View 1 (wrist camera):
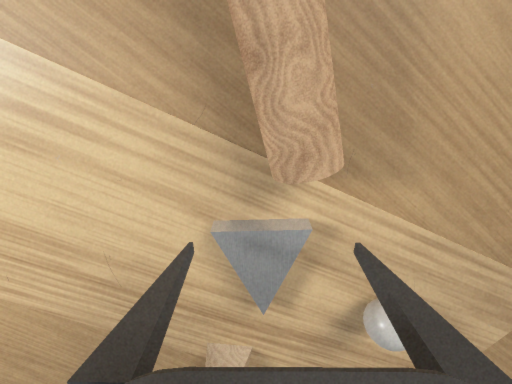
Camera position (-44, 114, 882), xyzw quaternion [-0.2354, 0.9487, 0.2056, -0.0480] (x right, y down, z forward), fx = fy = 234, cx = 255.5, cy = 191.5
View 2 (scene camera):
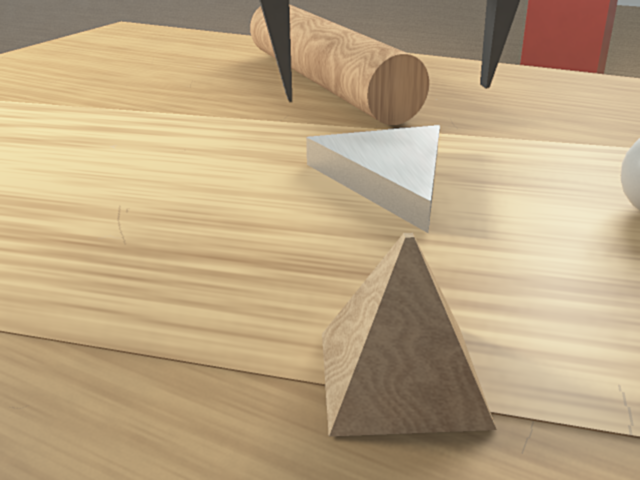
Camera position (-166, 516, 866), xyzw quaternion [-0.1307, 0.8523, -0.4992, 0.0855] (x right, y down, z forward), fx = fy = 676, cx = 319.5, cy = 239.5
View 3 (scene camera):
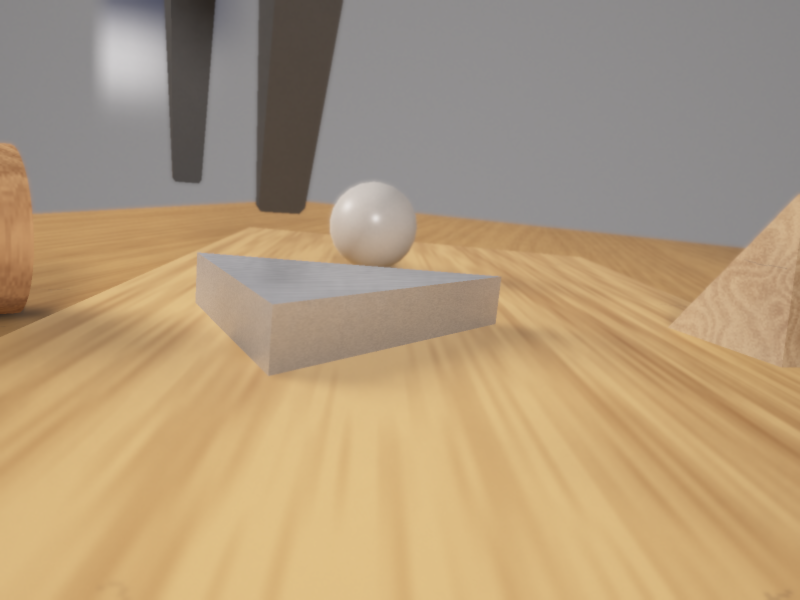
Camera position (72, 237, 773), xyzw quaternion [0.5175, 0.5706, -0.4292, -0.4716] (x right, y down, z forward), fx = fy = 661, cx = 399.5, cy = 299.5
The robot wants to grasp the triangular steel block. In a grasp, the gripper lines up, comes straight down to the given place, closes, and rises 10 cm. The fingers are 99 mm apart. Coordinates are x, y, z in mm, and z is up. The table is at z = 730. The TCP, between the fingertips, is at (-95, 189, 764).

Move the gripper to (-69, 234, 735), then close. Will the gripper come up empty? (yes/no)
yes

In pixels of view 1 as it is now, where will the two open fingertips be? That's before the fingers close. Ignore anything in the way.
(150, 252) and (277, 252)
